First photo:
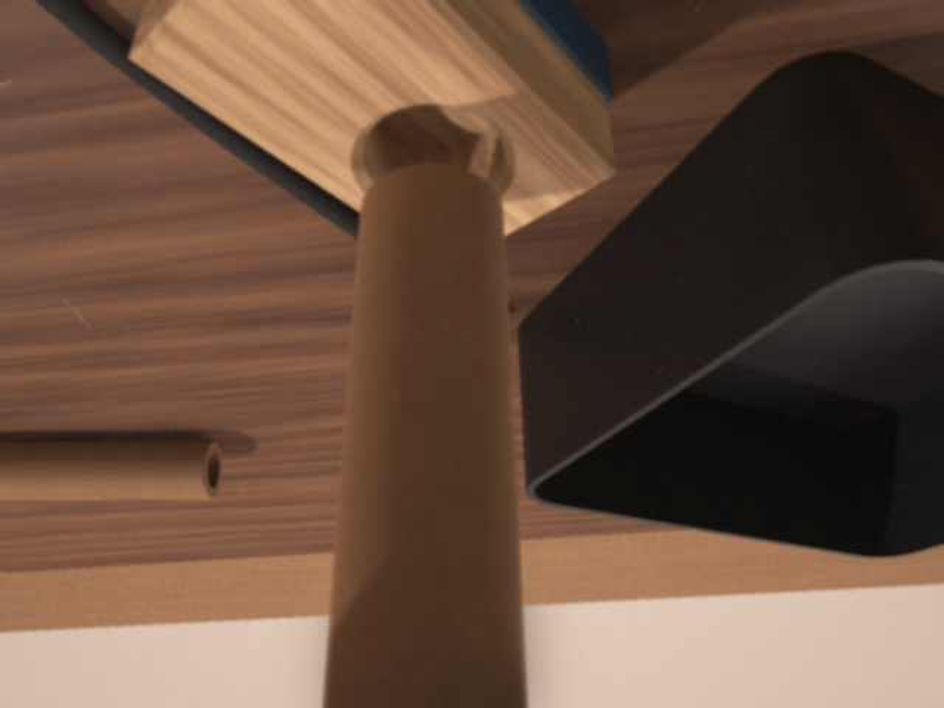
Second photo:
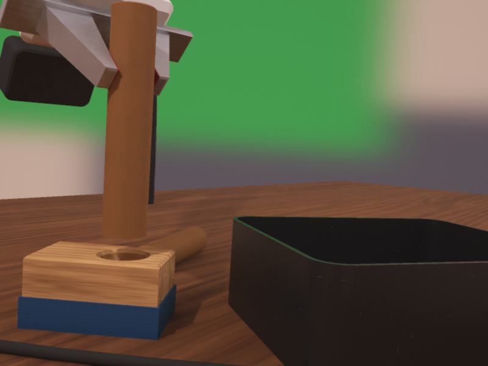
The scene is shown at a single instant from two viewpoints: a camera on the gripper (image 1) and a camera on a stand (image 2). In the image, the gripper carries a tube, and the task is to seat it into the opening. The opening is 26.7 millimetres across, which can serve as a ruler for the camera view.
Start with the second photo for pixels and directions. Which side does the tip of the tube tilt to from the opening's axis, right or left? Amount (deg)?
0°
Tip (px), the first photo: [432, 214]
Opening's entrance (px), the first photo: [433, 167]
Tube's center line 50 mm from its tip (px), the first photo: [428, 478]
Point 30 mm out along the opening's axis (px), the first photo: [431, 300]
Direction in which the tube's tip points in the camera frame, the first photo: [-0.02, -0.86, 0.52]
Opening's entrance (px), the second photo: [123, 254]
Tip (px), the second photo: [124, 234]
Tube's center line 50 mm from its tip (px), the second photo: [128, 148]
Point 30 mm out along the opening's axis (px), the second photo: [126, 203]
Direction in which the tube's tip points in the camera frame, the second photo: [-0.06, 1.00, 0.07]
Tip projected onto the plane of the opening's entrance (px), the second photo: [123, 254]
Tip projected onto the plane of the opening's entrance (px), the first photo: [433, 167]
